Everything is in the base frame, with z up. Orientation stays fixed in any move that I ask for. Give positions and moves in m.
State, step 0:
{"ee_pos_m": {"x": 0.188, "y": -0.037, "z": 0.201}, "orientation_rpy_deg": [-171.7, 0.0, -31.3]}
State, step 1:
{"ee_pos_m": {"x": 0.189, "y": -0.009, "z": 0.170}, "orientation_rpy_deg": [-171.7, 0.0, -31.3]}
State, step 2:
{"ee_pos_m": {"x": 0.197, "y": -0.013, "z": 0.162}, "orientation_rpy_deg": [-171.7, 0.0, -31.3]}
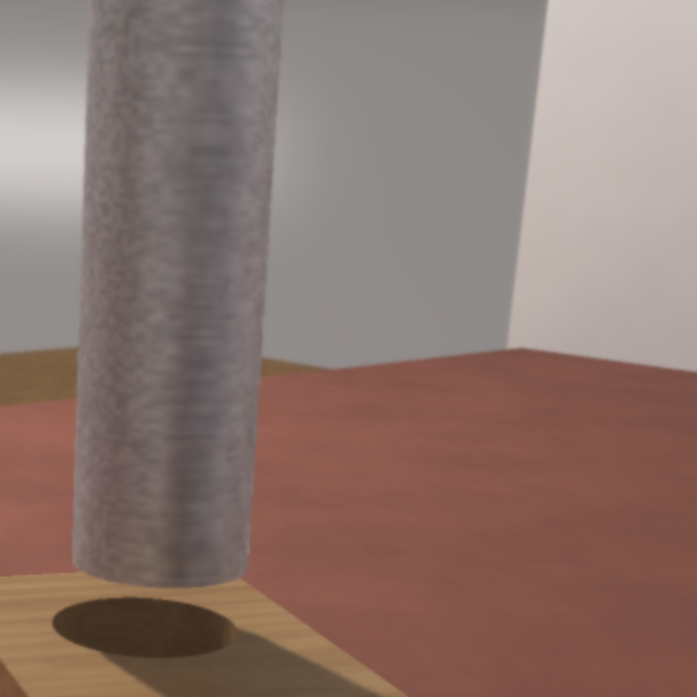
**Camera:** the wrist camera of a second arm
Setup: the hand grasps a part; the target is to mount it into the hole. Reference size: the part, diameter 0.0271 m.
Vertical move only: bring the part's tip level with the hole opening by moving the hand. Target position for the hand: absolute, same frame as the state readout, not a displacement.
{"x": 0.197, "y": -0.013, "z": 0.151}
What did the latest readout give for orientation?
[-171.7, 0.0, -31.3]
